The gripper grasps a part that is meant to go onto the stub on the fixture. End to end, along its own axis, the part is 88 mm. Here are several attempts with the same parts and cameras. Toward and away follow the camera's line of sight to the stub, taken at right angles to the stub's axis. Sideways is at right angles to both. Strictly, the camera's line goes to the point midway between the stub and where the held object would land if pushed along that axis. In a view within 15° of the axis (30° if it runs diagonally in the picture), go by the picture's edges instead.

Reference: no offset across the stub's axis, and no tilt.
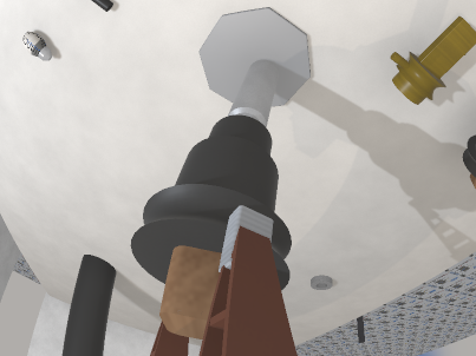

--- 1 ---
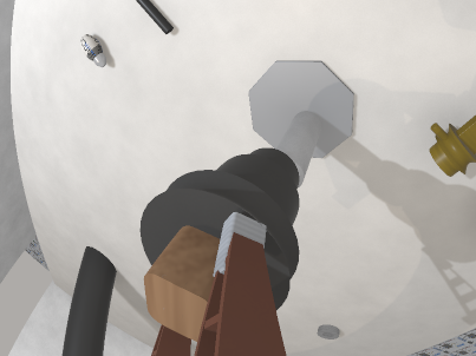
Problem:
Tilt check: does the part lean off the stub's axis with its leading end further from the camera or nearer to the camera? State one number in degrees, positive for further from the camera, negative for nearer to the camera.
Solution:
+9
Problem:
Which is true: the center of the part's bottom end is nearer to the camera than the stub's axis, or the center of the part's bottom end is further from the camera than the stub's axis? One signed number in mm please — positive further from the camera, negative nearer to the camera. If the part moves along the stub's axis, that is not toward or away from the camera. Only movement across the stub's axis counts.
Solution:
-2
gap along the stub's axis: 7 mm

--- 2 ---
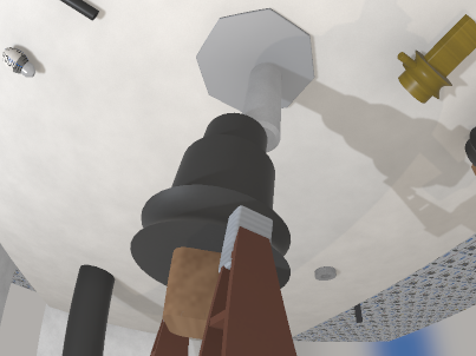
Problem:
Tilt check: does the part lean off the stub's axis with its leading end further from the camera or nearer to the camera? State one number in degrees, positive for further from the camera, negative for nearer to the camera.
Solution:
+2
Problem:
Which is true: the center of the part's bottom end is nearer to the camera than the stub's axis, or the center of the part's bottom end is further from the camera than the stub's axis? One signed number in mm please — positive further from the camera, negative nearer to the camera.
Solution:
-1
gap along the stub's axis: 3 mm

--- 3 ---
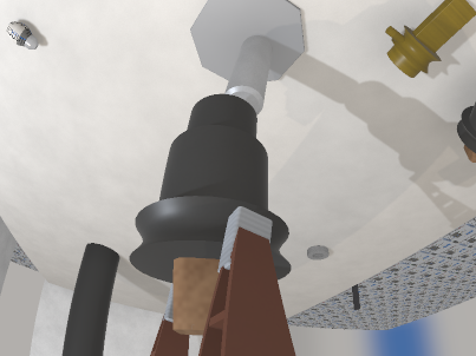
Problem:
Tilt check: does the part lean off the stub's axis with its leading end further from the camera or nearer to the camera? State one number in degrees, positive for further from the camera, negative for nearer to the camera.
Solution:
-5
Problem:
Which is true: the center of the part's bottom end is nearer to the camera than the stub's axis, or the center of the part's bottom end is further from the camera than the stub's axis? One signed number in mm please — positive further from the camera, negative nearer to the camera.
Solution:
-5
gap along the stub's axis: 19 mm

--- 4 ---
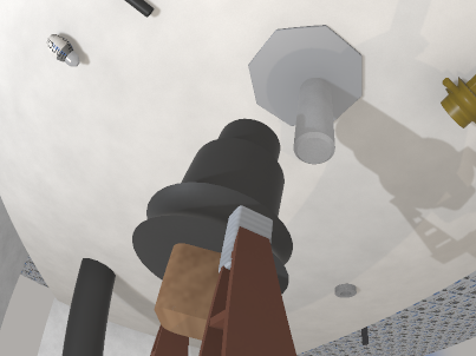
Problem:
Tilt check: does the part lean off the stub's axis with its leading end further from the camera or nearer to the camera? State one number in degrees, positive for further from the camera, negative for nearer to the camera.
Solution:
+1
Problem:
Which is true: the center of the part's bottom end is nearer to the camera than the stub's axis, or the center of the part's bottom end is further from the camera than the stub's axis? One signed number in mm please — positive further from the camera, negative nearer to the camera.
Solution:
-2
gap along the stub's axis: 5 mm

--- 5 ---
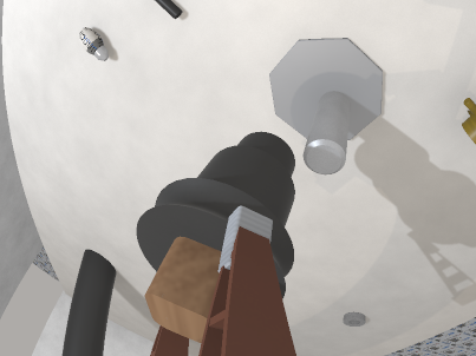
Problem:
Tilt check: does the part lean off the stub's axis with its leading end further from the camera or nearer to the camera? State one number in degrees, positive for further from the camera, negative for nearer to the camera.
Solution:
+2
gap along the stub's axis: 4 mm

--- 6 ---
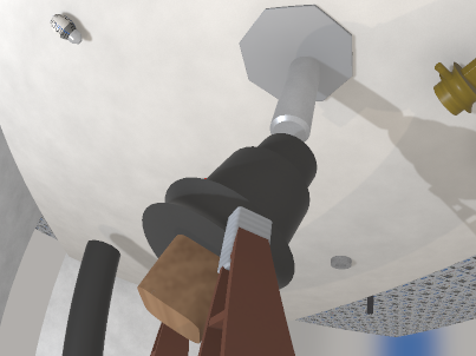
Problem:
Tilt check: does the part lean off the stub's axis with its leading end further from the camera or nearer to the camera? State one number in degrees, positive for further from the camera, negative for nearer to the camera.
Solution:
+11
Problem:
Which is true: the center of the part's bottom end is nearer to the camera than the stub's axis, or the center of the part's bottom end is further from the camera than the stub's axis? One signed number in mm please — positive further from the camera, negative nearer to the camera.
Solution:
+1
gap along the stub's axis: 18 mm
